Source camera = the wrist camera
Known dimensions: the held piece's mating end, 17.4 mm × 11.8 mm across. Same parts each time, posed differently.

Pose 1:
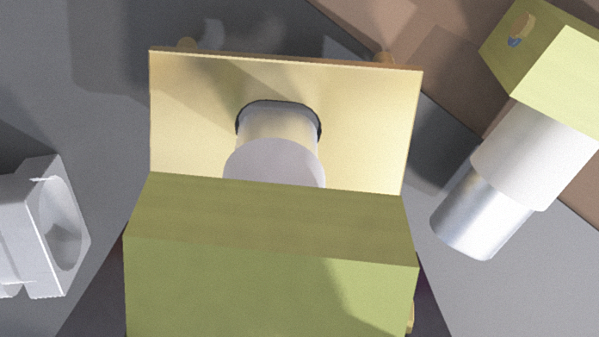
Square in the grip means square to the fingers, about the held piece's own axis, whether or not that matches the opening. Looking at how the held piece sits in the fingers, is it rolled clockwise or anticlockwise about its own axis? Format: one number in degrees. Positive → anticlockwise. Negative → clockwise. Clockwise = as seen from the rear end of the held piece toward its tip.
0.0

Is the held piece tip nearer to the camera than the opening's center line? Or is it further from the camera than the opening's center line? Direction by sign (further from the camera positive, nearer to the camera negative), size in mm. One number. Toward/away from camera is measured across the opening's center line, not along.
0.0

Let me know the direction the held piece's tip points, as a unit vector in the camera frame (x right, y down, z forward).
[0.13, -0.43, 0.90]

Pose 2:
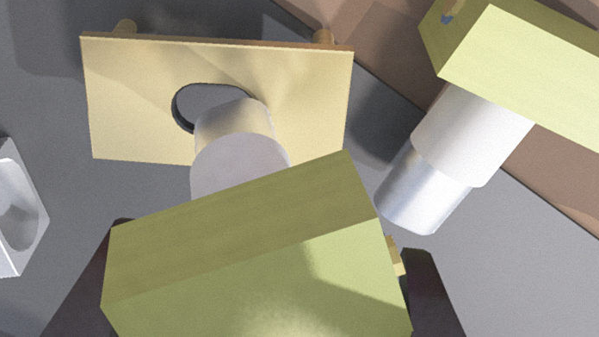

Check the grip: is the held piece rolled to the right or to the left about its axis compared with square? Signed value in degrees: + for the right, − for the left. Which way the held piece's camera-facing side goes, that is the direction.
-21.9

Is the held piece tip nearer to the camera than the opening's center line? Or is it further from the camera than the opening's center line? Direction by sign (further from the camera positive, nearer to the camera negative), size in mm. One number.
0.7

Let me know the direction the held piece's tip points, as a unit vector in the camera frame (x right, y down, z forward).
[-0.06, -0.47, 0.88]
